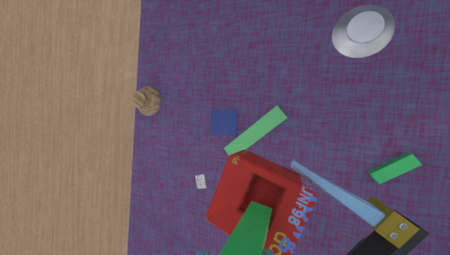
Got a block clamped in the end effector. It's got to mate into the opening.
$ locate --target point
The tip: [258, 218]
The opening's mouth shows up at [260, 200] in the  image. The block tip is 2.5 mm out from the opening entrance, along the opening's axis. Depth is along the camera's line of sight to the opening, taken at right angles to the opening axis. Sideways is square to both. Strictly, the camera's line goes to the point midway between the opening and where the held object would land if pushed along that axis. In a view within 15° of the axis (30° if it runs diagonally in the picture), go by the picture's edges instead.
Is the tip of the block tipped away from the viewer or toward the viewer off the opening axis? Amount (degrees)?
Away, 2°

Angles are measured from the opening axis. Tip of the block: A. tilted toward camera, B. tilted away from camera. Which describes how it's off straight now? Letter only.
B

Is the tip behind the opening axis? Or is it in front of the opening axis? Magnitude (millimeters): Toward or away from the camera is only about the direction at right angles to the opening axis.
Behind, 10.1 mm

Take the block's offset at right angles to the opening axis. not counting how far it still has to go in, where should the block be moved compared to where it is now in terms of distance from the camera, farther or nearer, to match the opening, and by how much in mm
nearer, 10.1 mm

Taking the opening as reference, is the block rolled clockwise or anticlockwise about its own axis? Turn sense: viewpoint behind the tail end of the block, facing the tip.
Anticlockwise

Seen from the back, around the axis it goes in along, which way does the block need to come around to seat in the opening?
Clockwise
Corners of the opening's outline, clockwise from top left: [253, 173], [284, 189], [268, 227], [238, 210]
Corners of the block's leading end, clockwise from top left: [252, 202], [270, 208], [264, 236], [247, 228]
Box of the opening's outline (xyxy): [238, 173, 284, 227]
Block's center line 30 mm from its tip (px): [247, 248]
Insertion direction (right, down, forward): [0.36, 0.02, 0.93]
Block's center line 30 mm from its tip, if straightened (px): [247, 251]
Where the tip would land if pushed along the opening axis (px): [259, 217]
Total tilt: 2°
